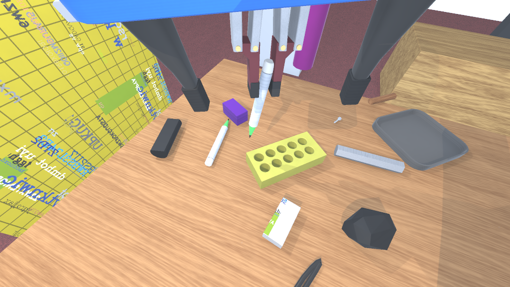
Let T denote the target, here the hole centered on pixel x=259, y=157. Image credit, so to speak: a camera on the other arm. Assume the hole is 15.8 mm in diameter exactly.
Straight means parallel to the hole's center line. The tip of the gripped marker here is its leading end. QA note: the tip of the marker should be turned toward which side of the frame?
Right

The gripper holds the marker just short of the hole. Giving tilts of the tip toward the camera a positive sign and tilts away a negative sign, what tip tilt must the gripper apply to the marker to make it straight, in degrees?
-3°

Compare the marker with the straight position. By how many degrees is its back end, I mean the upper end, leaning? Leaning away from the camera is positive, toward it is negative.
+3°

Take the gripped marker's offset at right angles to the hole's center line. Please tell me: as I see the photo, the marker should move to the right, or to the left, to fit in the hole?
To the right

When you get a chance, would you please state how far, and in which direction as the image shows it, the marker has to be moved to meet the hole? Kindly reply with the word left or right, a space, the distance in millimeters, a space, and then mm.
right 15.9 mm

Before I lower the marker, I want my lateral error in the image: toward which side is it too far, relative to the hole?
The left.
